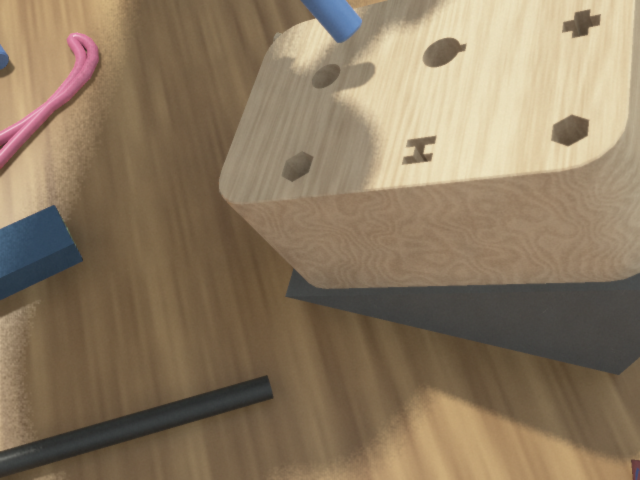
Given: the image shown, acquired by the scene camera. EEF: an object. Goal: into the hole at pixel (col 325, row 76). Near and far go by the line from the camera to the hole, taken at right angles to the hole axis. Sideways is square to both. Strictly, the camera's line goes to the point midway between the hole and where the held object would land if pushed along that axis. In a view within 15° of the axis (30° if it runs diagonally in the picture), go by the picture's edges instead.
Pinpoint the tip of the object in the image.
(350, 32)
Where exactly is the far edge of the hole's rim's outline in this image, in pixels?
(321, 68)
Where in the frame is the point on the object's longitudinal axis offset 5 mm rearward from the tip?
(338, 18)
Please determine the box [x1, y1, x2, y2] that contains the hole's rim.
[311, 63, 340, 88]
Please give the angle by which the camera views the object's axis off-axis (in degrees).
78.8°
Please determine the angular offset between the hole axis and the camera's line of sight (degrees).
54.8°
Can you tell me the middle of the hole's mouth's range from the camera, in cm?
21.1 cm
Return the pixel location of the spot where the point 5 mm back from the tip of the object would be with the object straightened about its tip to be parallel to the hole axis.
(341, 18)
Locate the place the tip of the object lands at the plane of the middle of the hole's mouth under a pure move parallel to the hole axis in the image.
(370, 64)
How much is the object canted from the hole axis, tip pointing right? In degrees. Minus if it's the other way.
7.3
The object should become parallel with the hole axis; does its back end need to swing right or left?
right
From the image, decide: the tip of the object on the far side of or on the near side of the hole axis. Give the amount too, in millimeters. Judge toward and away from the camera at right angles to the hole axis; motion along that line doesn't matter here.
near side, 7.4 mm
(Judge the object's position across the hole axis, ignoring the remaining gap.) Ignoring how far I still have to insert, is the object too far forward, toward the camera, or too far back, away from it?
It's too far forward.
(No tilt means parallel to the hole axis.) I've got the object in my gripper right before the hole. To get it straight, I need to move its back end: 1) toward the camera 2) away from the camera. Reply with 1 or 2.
1
